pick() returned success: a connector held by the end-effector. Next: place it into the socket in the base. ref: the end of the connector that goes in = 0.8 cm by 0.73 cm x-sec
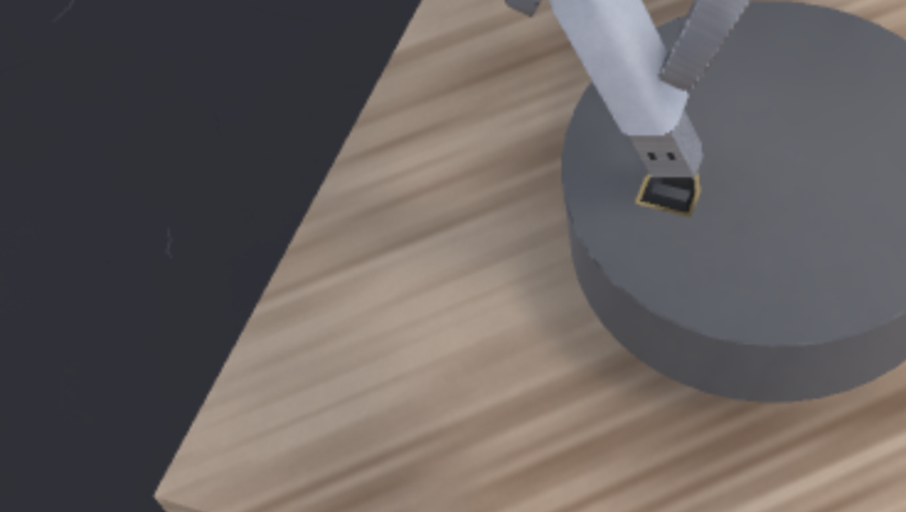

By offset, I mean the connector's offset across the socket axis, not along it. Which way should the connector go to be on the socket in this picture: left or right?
left

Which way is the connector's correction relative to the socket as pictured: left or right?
Left

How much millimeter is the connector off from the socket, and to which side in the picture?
2 mm to the right

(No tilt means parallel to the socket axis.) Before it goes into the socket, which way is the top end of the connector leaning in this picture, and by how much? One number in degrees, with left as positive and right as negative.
19°

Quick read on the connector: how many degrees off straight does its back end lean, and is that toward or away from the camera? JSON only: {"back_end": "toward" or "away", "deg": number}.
{"back_end": "away", "deg": 7}

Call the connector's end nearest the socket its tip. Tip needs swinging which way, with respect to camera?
Away from the camera.

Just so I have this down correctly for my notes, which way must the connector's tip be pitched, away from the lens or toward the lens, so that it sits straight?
Away
